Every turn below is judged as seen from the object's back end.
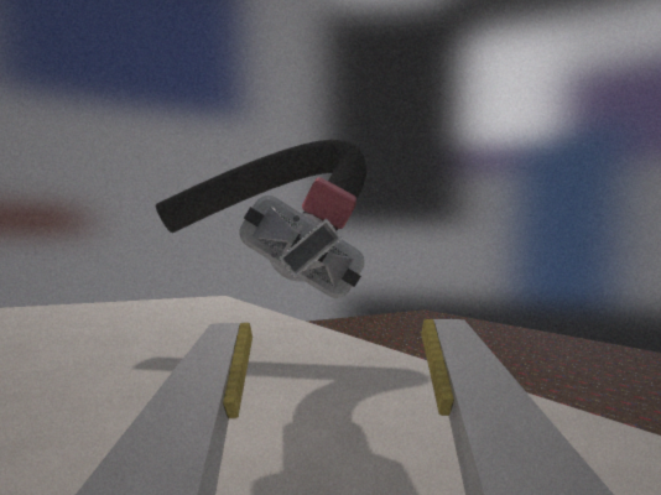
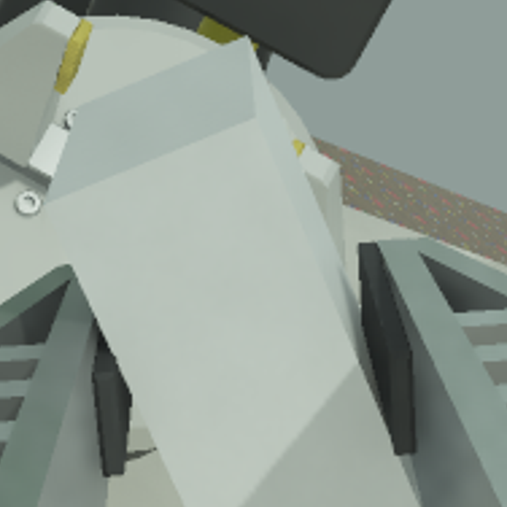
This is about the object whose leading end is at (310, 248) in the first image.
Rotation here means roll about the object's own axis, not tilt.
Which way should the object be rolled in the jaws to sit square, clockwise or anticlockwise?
Clockwise

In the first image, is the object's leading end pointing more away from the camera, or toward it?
Toward
